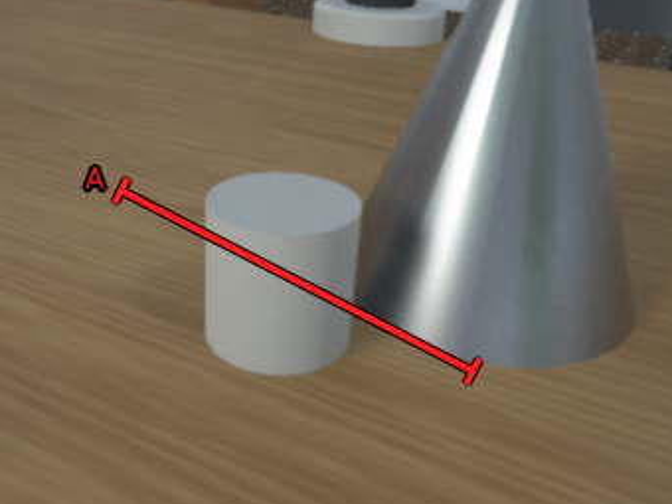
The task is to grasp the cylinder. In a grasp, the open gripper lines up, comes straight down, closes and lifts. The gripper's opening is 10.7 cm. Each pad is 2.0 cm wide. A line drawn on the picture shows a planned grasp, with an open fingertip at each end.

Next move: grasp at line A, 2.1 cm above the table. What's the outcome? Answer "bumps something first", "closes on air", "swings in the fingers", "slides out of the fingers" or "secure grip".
secure grip
